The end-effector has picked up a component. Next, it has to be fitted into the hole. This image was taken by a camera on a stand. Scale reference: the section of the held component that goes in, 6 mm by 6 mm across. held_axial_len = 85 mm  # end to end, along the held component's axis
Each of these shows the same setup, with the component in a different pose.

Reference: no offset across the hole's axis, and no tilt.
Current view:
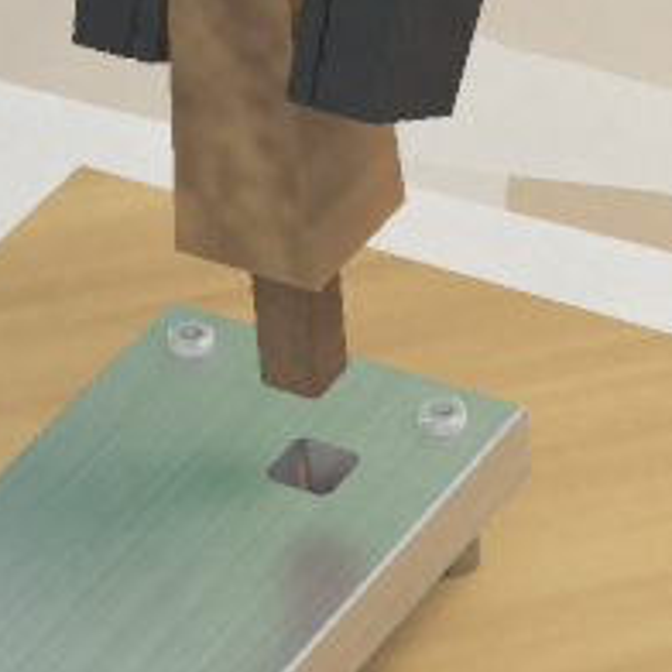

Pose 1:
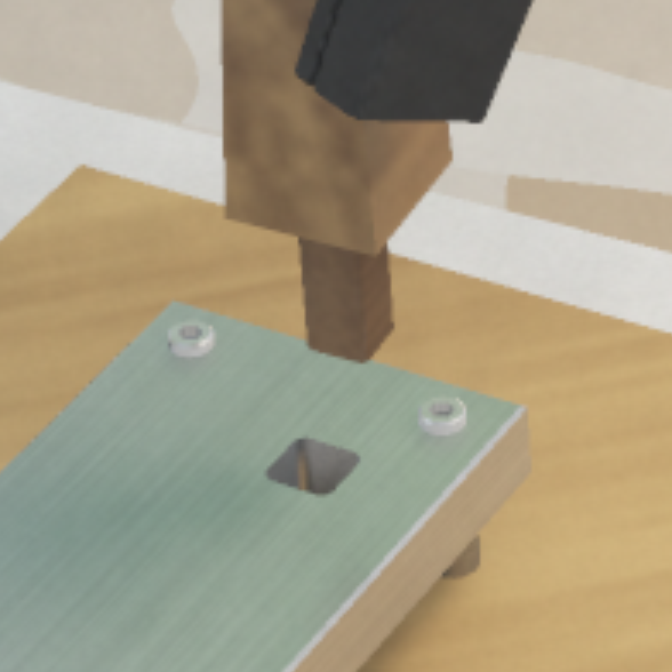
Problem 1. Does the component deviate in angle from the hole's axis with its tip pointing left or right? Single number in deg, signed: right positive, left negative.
0

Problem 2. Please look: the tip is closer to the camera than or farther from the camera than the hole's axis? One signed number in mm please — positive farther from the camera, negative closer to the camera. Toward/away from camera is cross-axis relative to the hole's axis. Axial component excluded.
-2.1

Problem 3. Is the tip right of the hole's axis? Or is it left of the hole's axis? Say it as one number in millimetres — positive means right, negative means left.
4.2

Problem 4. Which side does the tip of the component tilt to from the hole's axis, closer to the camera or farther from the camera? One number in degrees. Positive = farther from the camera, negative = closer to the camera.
1

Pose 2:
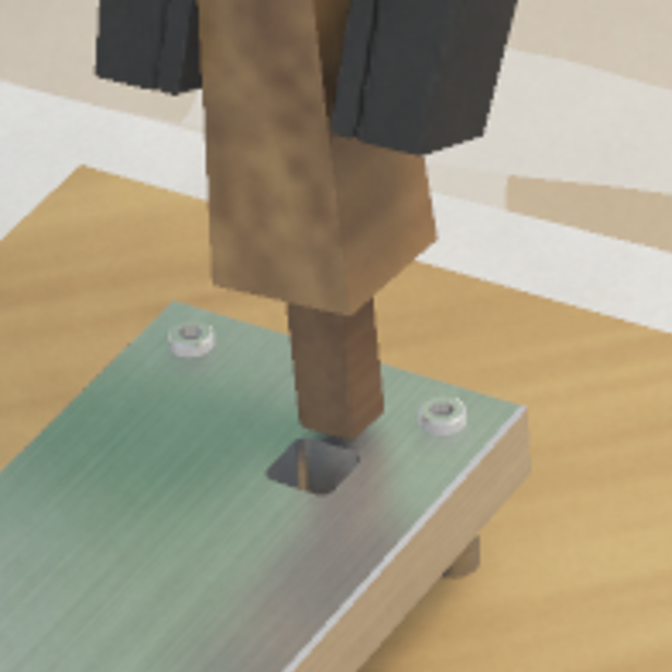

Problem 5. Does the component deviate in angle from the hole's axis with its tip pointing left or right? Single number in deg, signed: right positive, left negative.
1

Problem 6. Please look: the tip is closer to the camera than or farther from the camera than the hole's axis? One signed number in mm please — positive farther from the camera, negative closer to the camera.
4.7

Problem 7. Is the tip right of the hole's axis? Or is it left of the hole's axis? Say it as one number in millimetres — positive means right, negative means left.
3.0

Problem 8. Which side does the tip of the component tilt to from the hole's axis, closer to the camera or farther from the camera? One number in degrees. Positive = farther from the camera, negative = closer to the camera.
-7
